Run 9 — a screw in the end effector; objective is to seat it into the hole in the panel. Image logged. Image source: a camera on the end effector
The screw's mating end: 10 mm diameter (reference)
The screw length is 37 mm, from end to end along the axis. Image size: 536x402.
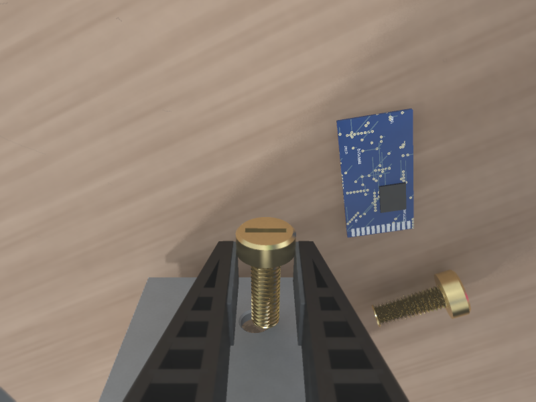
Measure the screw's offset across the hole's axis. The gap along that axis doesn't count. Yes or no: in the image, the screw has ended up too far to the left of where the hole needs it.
No
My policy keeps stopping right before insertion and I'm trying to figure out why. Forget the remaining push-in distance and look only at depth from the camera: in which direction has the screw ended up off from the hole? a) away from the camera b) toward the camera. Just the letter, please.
b
